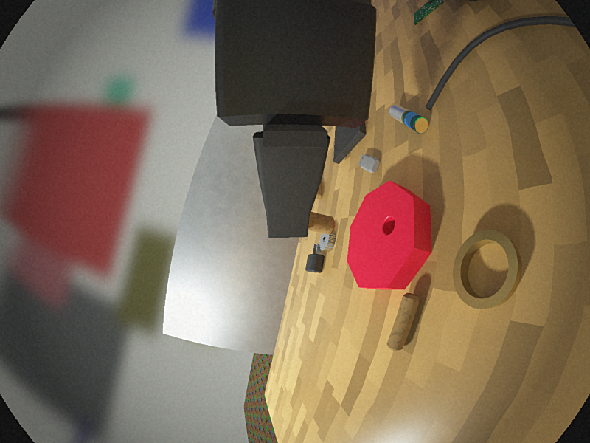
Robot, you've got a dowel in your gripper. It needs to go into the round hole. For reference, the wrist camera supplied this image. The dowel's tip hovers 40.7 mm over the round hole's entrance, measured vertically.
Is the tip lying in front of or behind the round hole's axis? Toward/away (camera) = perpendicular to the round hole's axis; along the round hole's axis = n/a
behind
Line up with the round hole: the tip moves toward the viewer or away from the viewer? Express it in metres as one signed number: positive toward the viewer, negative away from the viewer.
0.005
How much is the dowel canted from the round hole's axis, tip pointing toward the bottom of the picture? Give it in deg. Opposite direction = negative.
-1.4
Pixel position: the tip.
(332, 226)
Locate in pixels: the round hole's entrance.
(388, 225)
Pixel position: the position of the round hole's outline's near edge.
(393, 226)
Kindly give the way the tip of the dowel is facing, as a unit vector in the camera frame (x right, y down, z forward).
[0.95, 0.21, 0.24]
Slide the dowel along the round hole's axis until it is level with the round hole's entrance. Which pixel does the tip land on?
(380, 238)
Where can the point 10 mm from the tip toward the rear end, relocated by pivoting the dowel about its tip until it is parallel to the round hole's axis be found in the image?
(318, 222)
